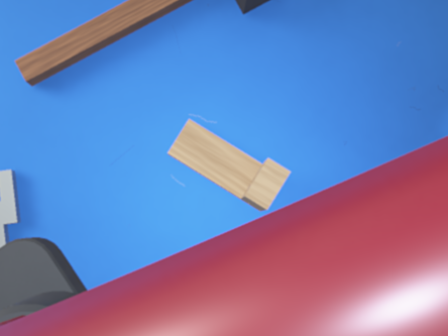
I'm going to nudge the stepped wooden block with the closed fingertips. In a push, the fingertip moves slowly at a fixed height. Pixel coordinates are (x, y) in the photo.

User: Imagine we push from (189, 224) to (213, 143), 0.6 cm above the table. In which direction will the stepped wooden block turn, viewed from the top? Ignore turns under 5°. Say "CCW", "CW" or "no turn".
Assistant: CW

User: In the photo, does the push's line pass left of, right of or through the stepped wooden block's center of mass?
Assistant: Left of it

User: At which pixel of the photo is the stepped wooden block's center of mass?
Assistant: (241, 174)

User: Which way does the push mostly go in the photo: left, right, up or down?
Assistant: up
